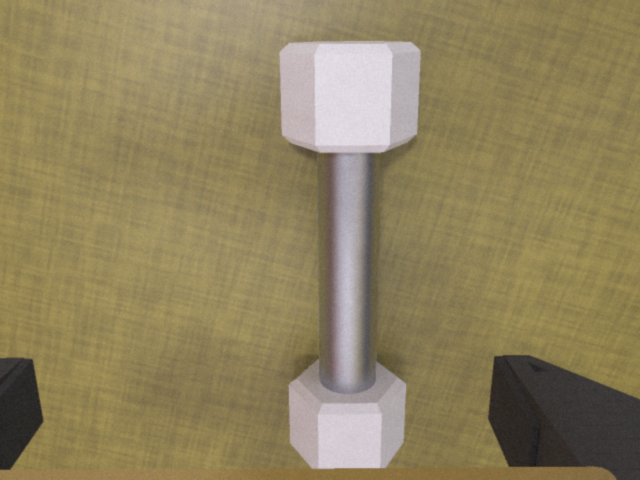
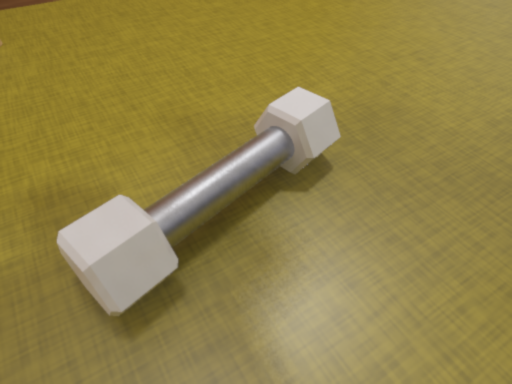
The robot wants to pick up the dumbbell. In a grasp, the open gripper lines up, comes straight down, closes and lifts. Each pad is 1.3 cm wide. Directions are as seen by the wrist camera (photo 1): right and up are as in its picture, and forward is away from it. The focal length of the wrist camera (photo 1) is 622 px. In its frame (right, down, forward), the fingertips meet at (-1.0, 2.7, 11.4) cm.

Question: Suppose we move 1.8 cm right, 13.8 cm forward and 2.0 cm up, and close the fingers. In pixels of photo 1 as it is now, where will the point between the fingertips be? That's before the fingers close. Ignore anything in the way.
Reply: (339, 258)

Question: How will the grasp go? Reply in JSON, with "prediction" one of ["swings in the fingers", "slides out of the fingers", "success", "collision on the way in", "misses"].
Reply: {"prediction": "success"}
